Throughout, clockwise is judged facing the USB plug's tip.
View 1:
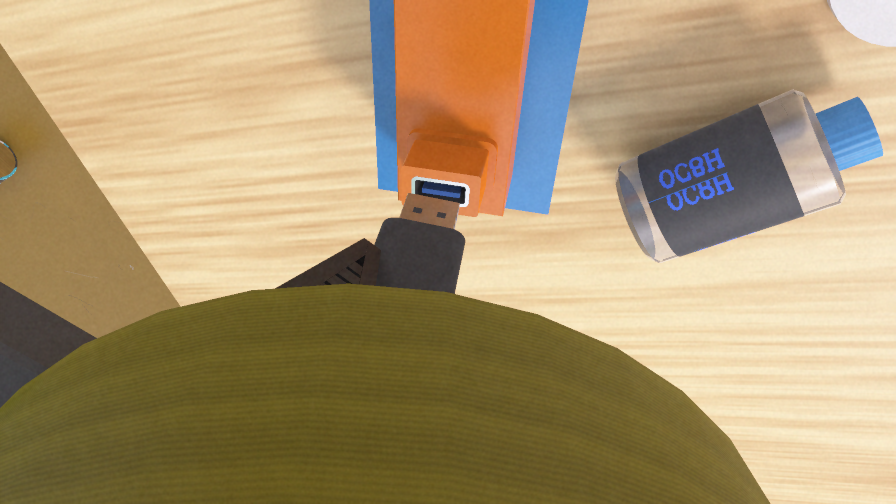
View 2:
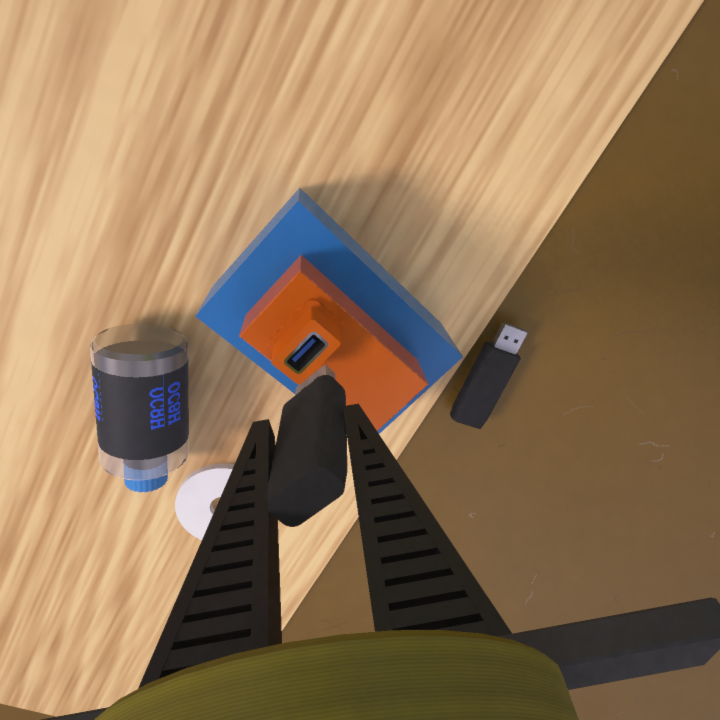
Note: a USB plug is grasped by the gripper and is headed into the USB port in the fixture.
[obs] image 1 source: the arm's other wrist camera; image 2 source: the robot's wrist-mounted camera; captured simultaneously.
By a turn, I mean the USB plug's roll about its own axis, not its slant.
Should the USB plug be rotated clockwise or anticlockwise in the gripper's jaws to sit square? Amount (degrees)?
anticlockwise, 31.8°

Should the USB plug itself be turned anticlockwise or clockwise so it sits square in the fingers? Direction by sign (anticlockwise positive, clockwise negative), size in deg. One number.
31.8
